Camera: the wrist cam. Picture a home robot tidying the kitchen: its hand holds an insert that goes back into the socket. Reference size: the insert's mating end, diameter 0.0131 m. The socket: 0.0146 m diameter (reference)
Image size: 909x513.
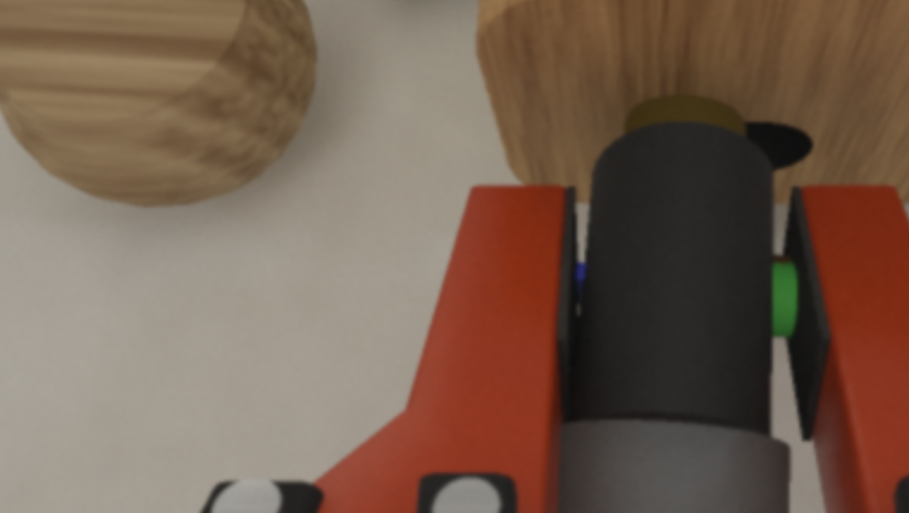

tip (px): (685, 121)
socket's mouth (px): (749, 149)
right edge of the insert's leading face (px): (743, 122)
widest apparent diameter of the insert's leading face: 115 px
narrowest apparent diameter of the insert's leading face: 50 px
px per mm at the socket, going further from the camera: 3.6
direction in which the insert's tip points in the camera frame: [0.07, -0.91, 0.40]
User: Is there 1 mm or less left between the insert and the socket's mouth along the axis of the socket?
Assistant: yes
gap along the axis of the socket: 0.6 mm
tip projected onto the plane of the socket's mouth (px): (685, 116)
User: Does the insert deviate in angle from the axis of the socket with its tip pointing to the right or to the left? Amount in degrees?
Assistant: right, 4°
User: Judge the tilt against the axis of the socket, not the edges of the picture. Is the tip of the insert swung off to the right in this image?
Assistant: Yes.
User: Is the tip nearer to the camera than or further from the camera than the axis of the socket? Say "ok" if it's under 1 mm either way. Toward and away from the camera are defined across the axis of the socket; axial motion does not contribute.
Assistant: nearer
